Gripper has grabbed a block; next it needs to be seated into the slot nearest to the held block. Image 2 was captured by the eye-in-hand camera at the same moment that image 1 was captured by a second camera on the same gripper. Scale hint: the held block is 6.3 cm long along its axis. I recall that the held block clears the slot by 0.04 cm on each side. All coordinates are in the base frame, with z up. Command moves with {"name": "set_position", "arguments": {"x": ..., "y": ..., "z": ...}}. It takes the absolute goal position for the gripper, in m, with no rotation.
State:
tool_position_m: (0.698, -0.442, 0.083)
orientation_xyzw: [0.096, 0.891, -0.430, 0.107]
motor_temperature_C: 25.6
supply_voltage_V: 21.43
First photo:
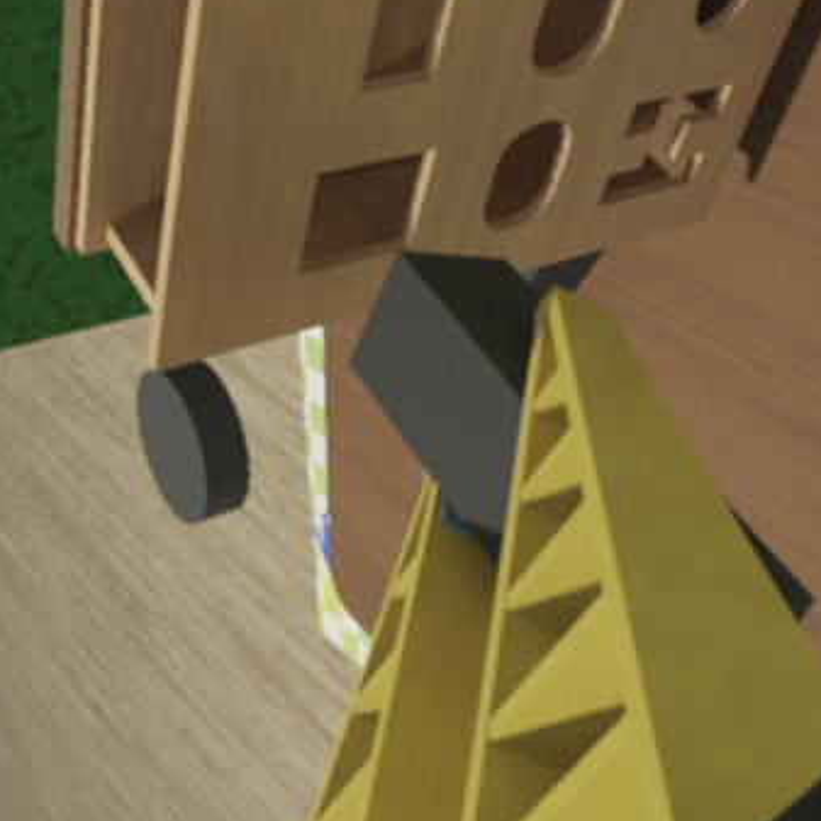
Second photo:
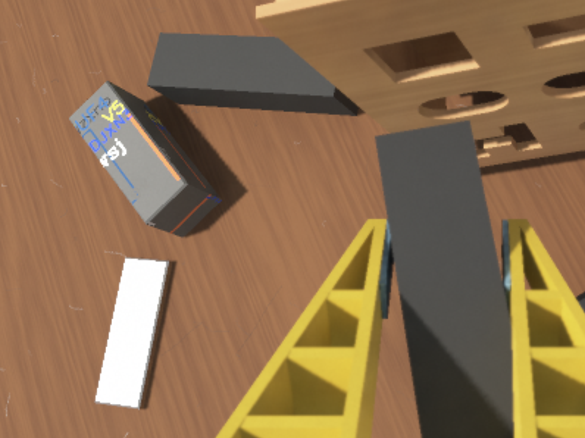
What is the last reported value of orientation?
[0.096, 0.891, -0.430, 0.107]
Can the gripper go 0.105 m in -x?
{"name": "set_position", "arguments": {"x": 0.593, "y": -0.442, "z": 0.083}}
